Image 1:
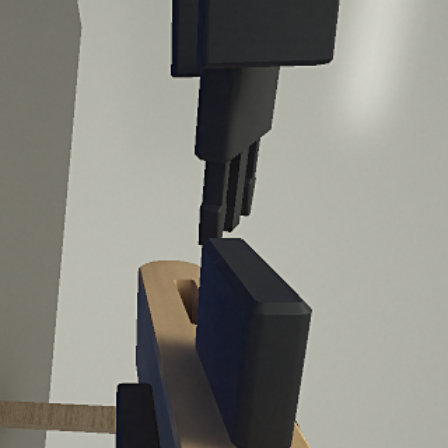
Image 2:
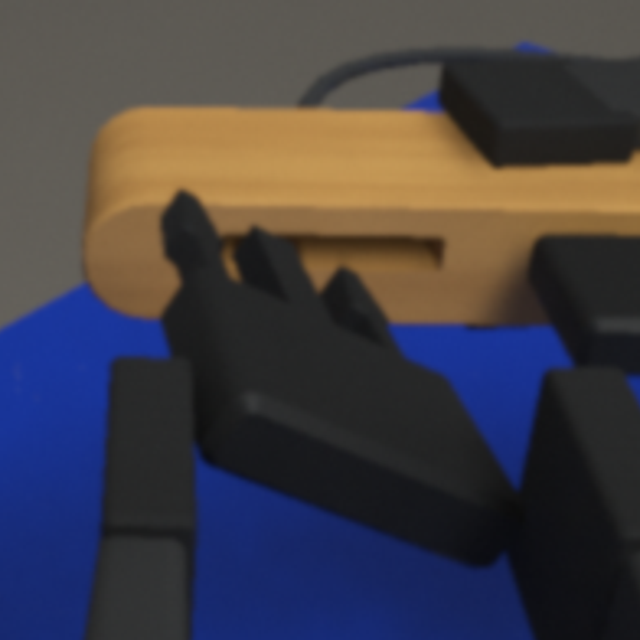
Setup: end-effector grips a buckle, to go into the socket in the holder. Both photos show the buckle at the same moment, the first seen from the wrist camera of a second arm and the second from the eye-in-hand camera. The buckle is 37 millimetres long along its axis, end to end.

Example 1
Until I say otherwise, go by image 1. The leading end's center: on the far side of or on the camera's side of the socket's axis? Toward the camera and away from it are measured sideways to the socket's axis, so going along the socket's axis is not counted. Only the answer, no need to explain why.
Far side
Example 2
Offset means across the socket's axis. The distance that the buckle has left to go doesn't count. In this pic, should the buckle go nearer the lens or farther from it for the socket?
Nearer
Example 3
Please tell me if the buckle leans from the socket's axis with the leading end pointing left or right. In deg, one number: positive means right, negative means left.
-1.2
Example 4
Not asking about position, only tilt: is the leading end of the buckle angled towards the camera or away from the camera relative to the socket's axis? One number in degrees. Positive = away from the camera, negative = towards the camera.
8.7
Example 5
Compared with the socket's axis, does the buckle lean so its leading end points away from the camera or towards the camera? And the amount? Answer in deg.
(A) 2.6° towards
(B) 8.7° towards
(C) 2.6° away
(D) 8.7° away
D
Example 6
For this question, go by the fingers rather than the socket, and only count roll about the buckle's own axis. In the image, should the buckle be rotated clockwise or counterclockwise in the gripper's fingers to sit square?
counterclockwise
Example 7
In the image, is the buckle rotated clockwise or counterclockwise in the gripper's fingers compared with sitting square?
clockwise
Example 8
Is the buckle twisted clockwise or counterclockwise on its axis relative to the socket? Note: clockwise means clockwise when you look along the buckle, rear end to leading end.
Clockwise
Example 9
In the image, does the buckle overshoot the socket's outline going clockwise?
Yes.
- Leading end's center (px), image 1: (225, 227)
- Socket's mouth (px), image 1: (192, 299)
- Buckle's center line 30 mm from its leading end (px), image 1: (242, 79)
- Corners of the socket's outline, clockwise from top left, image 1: (173, 279), (194, 279), (216, 324), (191, 324)
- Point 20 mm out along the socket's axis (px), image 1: (199, 203)
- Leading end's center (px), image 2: (260, 247)
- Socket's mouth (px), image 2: (332, 252)
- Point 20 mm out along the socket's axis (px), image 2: (360, 354)
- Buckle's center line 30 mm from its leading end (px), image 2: (348, 437)
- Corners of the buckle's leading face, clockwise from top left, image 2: (179, 186), (358, 273), (336, 303), (157, 220)
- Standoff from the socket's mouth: 12.9 mm
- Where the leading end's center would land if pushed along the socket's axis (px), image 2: (250, 189)
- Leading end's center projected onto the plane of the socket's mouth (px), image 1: (221, 283)
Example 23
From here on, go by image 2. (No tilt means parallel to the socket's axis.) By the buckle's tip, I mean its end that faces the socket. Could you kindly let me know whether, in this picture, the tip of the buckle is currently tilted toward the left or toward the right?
The tip is tilted toward the left.
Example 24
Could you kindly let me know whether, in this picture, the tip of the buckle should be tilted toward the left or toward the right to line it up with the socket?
The tip should be tilted toward the right.
